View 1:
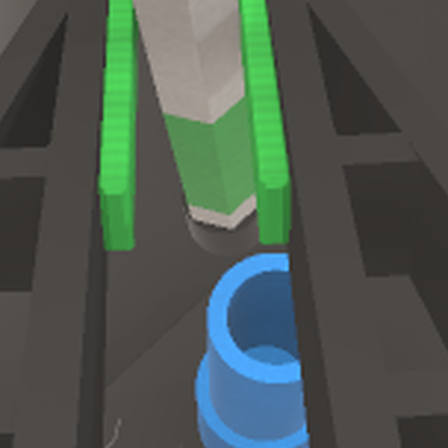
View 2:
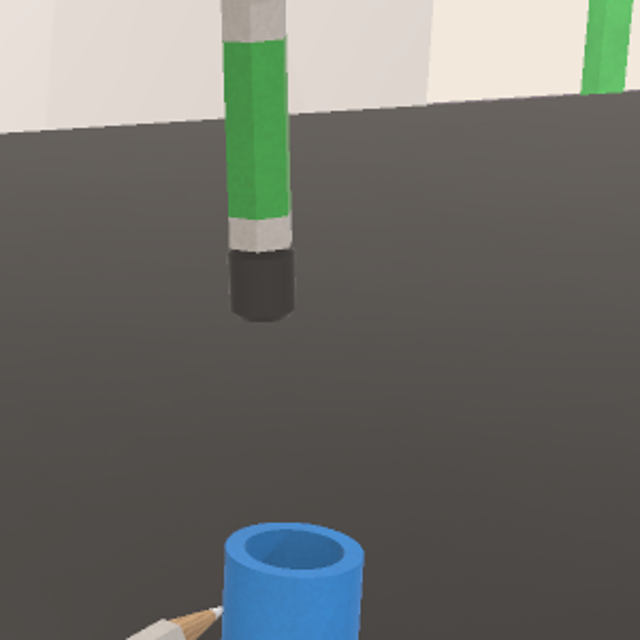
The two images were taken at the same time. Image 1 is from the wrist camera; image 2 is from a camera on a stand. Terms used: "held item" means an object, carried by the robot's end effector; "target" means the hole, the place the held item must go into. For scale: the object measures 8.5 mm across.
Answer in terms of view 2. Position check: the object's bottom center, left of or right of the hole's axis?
left

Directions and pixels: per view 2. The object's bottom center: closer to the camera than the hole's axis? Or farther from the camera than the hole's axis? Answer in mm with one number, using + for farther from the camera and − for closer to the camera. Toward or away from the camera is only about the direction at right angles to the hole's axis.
+4

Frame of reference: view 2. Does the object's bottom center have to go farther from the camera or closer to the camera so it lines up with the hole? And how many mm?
closer, 4 mm

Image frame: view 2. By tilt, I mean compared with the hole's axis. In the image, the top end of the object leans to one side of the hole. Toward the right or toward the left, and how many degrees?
Toward the left, 4°

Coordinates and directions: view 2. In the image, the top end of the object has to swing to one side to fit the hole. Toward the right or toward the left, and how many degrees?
Toward the right, 4°

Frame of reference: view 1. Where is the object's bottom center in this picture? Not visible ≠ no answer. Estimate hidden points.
(228, 221)

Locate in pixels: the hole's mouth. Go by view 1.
(276, 317)

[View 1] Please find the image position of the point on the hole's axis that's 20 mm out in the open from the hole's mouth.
(283, 269)

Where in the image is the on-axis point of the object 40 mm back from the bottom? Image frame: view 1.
(195, 53)

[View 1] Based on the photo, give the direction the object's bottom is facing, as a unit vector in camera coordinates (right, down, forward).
[0.08, 0.52, 0.85]

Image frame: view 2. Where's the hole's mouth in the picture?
(294, 549)

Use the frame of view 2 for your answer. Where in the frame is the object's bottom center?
(263, 315)

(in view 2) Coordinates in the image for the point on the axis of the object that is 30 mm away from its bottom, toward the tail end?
(255, 80)

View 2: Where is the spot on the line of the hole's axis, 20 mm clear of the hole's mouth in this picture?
(302, 402)

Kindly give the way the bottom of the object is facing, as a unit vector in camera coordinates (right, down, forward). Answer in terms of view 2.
[0.07, 0.96, 0.26]

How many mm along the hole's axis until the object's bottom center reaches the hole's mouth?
30 mm

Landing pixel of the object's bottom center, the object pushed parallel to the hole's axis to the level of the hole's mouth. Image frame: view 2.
(252, 533)

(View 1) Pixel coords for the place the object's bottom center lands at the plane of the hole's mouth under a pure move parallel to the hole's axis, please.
(226, 301)

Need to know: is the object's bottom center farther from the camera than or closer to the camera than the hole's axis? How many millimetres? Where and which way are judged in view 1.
farther, 2 mm

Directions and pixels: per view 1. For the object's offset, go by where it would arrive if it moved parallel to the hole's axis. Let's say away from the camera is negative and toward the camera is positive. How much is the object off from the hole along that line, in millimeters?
-2 mm

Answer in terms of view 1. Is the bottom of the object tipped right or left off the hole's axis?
right
